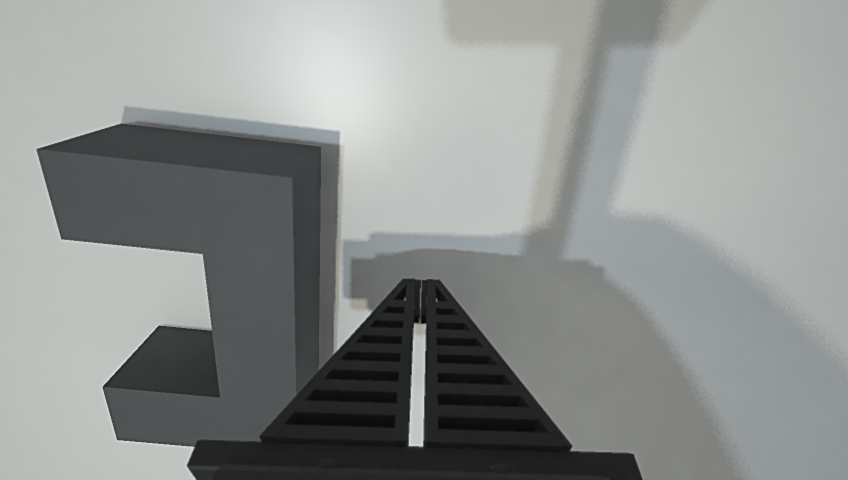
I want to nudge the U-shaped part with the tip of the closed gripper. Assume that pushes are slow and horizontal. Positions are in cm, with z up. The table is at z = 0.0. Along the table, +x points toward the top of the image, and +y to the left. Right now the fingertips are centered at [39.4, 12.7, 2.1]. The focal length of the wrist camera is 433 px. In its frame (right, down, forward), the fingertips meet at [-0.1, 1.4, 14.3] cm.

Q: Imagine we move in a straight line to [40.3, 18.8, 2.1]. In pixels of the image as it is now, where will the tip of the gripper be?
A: [229, 258]

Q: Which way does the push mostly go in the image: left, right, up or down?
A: left

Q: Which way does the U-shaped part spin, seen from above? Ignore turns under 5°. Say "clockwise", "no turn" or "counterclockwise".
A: counterclockwise
